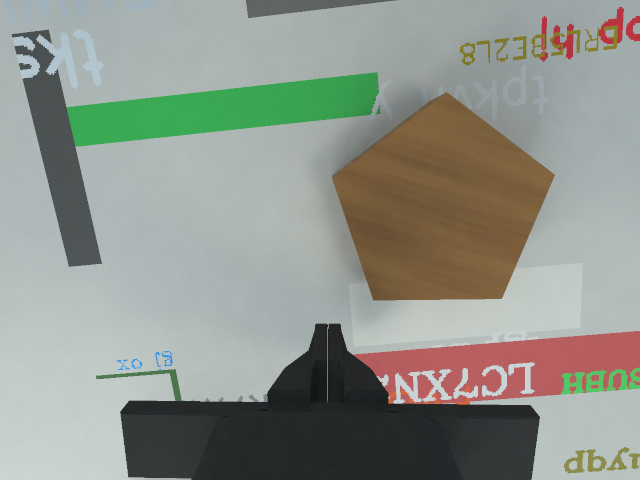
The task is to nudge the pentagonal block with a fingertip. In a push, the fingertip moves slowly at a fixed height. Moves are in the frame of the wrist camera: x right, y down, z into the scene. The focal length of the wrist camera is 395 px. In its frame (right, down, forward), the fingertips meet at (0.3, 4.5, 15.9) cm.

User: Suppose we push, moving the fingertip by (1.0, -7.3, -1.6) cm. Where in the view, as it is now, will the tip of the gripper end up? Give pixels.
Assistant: (357, 163)

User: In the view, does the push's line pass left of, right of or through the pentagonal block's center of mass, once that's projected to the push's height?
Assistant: Left of it

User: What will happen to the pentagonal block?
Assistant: It slides, and turns clockwise by about 20° (seen from above).
